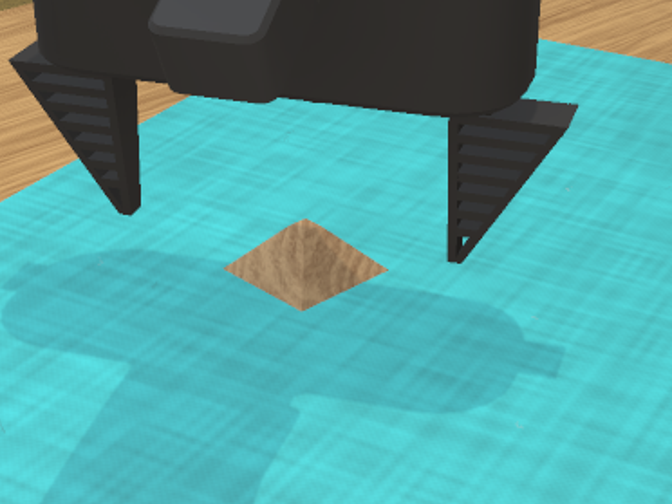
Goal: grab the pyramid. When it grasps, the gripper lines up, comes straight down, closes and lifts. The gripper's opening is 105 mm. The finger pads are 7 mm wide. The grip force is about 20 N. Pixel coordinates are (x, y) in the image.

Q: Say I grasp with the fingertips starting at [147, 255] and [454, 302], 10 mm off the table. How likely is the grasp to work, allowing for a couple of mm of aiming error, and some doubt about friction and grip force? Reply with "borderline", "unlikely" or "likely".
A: unlikely
